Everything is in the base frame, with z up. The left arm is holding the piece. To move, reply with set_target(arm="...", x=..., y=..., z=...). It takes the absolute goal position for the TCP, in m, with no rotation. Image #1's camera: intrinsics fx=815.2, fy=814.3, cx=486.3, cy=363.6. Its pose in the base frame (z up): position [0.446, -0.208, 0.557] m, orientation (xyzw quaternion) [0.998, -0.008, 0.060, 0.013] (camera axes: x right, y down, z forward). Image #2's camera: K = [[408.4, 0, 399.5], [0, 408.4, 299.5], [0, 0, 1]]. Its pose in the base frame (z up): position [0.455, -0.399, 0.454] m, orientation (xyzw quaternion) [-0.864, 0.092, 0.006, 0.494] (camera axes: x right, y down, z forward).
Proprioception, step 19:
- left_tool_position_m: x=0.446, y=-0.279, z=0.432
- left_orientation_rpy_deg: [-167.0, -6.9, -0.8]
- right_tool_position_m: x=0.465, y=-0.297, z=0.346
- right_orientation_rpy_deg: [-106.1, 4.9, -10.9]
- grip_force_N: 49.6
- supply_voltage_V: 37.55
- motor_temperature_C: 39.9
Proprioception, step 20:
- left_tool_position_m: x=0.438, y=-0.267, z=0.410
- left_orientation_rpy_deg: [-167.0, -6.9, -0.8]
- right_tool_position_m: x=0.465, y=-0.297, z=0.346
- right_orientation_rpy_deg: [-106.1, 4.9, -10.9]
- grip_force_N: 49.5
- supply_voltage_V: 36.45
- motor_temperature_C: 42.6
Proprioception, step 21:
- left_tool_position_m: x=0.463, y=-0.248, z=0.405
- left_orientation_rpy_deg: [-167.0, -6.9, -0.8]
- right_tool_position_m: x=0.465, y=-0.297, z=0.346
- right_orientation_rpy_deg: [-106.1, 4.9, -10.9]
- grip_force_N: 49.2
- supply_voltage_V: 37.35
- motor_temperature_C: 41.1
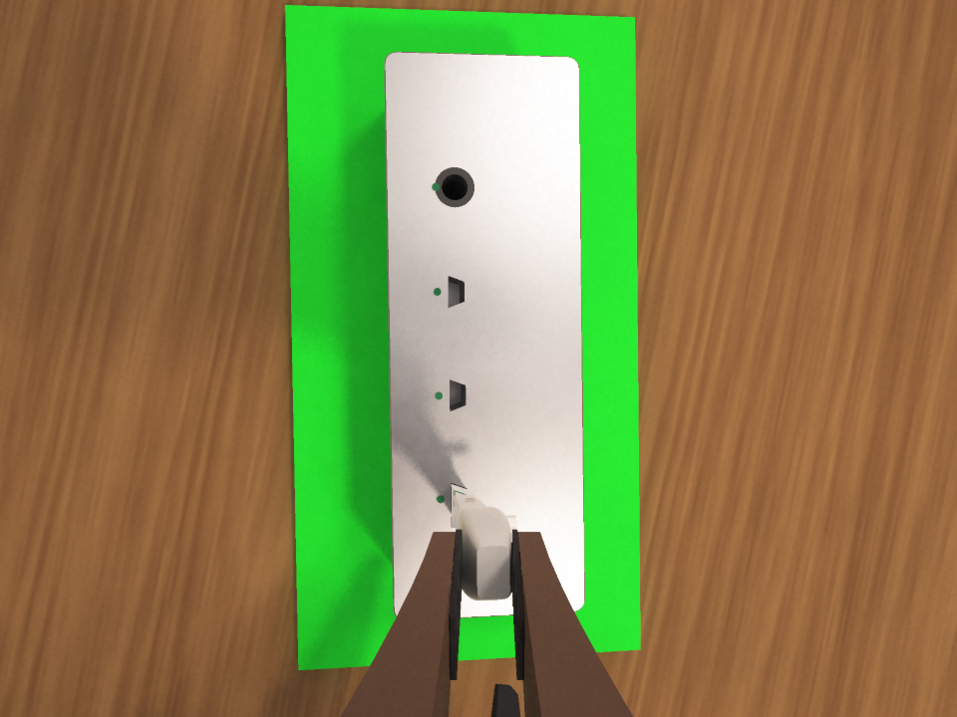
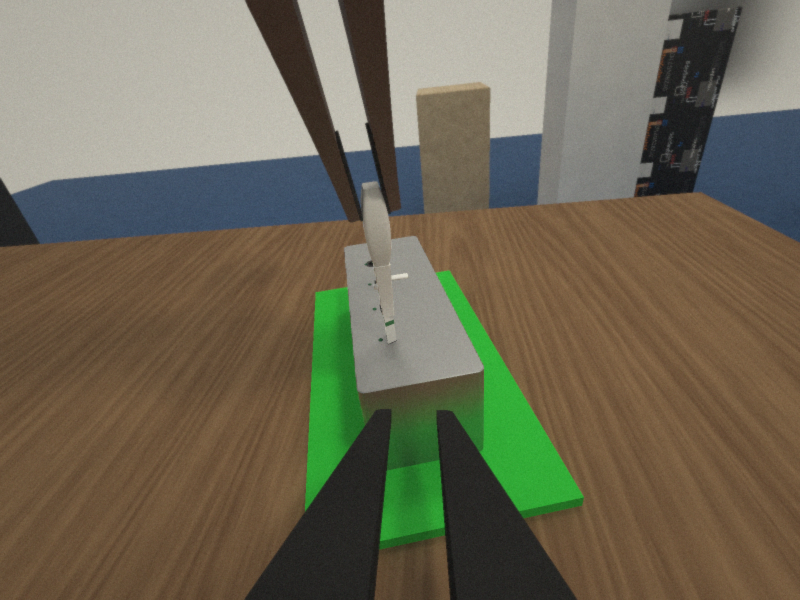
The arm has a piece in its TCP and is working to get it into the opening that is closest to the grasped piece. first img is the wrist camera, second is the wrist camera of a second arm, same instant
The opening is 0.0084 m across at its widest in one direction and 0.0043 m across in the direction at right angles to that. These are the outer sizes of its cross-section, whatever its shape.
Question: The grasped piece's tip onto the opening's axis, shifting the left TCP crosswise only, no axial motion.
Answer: set_target(arm="left", x=0.463, y=-0.248, z=0.405)
